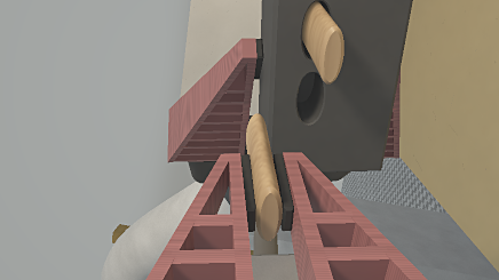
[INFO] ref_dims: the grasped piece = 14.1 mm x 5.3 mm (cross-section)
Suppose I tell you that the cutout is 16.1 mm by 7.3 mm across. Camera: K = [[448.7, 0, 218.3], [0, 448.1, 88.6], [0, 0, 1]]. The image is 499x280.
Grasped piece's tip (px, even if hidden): (256, 135)
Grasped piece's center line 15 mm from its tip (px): (262, 171)
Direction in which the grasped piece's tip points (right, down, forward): [-0.01, -0.45, 0.89]
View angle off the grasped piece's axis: 33°
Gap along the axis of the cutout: 12 mm
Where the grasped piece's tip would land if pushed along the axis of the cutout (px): (252, 113)
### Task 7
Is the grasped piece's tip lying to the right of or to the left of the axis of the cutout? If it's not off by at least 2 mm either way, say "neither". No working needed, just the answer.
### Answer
Left
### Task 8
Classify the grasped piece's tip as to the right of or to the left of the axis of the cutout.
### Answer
Left
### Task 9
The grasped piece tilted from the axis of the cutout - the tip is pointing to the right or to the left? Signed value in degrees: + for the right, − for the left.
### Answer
0
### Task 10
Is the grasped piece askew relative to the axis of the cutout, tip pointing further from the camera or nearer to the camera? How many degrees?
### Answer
0°
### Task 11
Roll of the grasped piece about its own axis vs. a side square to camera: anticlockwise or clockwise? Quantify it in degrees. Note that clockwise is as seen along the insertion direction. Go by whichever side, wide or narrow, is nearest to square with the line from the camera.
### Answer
9° clockwise
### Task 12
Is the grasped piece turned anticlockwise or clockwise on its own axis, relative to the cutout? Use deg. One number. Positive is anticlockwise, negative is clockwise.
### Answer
0
